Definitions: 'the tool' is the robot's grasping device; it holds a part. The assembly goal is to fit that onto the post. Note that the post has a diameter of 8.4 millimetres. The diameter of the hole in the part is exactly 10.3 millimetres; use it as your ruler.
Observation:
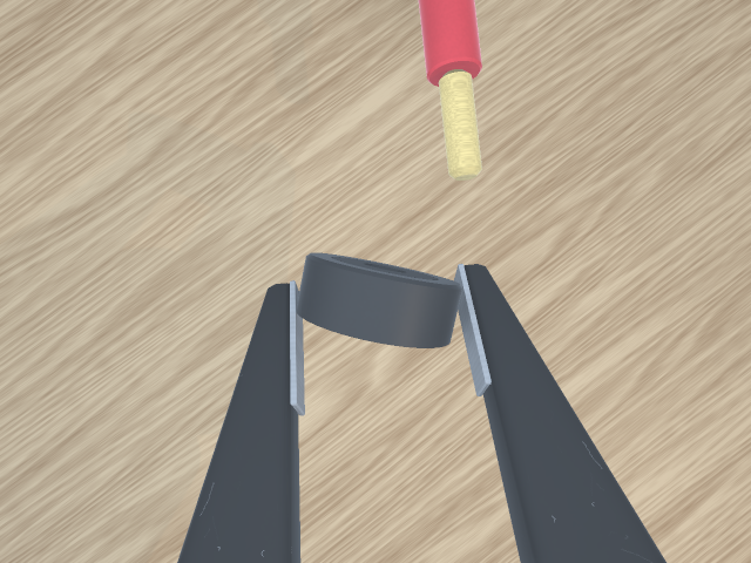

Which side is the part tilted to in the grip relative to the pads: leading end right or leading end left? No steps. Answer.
Right

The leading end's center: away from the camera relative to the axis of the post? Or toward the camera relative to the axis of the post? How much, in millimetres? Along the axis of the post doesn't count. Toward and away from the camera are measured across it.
Toward, 11.5 mm

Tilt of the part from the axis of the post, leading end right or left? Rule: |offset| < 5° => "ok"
Right

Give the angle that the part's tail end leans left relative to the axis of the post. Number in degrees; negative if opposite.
18.4

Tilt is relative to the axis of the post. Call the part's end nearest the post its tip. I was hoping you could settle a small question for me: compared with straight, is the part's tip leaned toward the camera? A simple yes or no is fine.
Yes

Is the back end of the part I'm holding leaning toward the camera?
No.

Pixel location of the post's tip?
(465, 177)

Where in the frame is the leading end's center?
(385, 267)

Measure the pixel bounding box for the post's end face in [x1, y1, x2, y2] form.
[455, 174, 476, 180]

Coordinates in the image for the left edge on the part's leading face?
(309, 251)

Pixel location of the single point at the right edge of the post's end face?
(476, 176)

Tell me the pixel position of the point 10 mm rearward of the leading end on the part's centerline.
(376, 309)

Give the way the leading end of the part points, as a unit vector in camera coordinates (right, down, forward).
[0.20, -0.97, -0.10]

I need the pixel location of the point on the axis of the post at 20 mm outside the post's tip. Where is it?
(474, 255)

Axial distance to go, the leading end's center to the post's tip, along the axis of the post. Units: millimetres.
21.4 mm

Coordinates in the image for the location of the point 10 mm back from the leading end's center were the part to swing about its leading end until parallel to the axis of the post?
(389, 311)

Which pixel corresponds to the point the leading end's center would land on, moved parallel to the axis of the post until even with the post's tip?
(375, 177)

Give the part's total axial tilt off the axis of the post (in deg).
19.3°
